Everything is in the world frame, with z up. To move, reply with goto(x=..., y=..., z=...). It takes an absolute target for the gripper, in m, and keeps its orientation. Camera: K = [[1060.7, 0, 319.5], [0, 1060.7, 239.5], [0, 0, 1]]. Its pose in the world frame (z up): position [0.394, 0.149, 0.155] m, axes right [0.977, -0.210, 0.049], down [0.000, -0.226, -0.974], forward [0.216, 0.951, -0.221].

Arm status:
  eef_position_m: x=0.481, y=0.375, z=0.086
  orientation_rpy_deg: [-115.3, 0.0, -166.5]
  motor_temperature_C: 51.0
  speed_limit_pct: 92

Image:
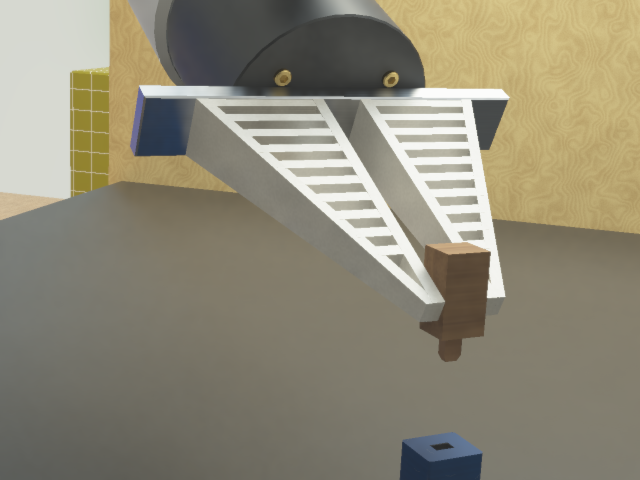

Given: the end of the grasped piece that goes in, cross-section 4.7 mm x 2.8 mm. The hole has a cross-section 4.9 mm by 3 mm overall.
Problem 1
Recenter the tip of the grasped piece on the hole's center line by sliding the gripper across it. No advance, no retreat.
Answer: goto(x=0.481, y=0.375, z=0.086)

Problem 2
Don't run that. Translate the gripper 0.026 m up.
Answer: goto(x=0.481, y=0.375, z=0.112)
